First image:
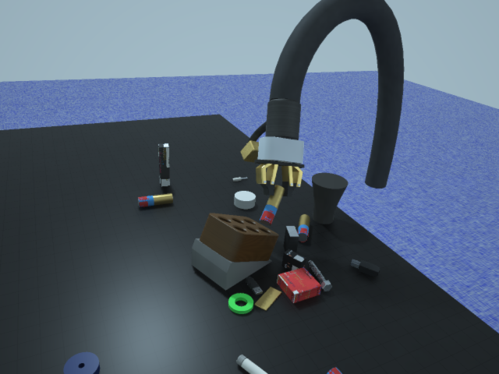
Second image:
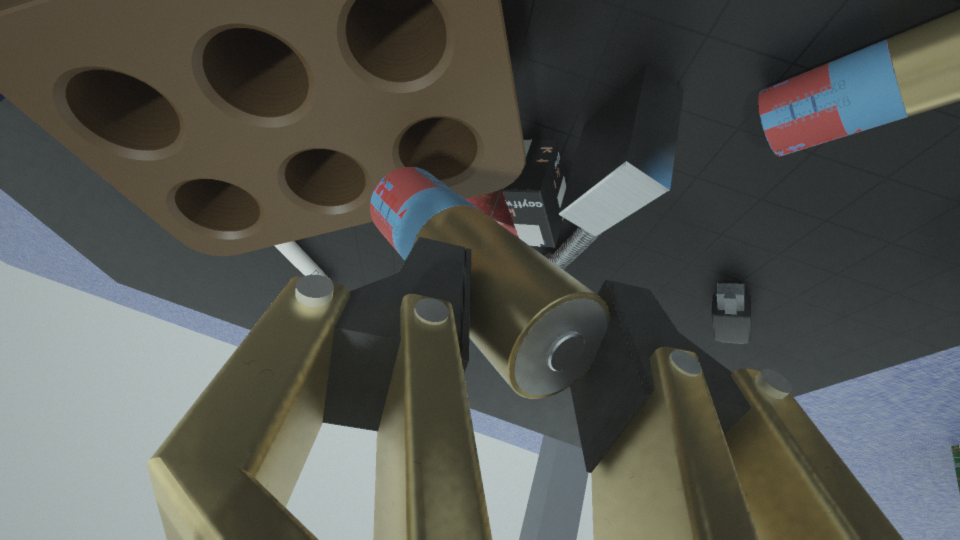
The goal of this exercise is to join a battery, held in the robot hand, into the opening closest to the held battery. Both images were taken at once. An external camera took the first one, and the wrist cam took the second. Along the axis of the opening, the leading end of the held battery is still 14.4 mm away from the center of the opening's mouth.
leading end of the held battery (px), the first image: (265, 222)
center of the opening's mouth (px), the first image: (264, 230)
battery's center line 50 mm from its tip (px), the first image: (275, 197)
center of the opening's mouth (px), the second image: (438, 154)
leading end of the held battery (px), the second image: (406, 203)
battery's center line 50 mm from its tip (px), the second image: (500, 290)
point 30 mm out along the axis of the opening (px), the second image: (448, 233)
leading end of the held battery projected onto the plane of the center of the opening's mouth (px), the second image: (404, 168)
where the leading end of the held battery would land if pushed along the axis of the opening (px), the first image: (262, 230)

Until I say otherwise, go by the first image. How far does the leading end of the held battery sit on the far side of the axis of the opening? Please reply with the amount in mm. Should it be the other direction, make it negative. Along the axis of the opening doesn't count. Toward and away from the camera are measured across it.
-10.1

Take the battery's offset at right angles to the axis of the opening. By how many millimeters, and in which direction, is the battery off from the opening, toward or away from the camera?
10.1 mm toward the camera

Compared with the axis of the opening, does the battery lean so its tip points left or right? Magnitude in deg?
0°

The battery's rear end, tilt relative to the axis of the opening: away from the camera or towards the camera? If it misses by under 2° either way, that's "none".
away

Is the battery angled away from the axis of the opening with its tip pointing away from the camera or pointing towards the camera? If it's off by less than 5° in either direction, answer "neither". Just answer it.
towards
